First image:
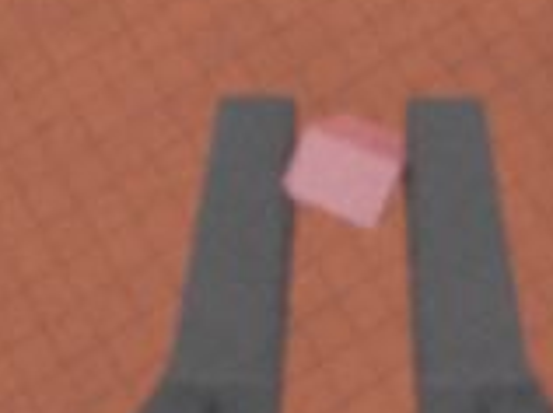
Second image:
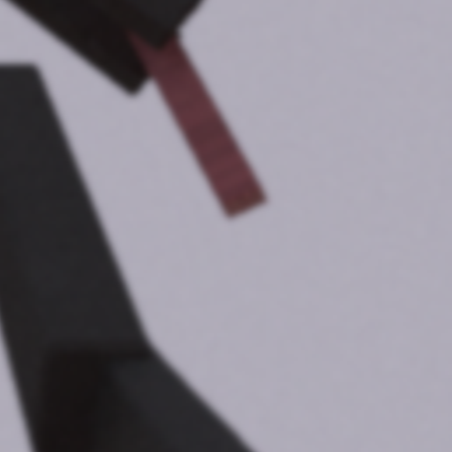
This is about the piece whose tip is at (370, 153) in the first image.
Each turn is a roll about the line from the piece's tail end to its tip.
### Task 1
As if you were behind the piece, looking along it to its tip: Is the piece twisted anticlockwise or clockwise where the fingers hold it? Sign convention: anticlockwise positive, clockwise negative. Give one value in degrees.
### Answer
-22
